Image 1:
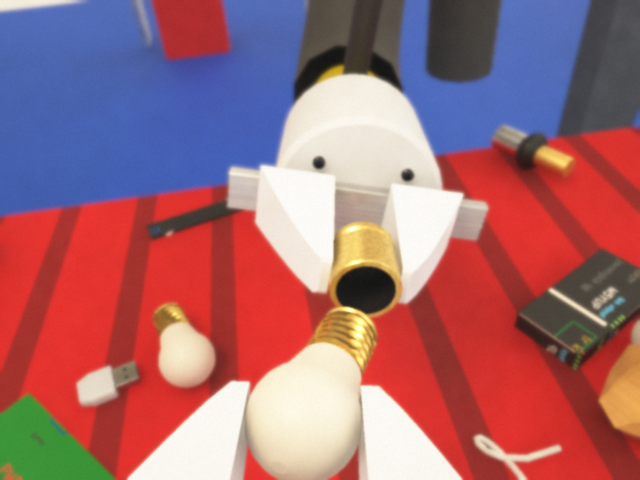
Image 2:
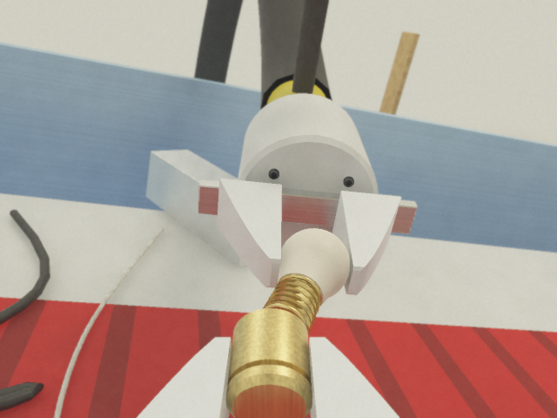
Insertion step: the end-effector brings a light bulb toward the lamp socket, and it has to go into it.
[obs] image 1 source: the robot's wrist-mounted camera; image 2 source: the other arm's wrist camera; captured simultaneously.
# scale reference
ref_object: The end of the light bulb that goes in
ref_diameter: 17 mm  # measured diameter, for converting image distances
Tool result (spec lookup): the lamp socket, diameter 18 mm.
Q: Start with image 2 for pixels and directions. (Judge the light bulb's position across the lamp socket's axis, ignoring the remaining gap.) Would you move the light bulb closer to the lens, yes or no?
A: Yes

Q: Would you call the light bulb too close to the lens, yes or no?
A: No

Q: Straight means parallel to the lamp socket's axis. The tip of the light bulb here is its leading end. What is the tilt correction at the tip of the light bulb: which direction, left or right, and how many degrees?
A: Right, 20°

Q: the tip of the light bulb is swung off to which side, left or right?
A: left

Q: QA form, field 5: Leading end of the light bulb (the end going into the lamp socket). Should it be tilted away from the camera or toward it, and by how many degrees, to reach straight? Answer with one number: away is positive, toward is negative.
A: 2°

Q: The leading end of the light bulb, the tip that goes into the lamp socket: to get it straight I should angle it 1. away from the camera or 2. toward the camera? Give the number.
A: 1

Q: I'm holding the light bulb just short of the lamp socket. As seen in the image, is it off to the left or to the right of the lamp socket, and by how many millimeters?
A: To the right, 3.8 mm
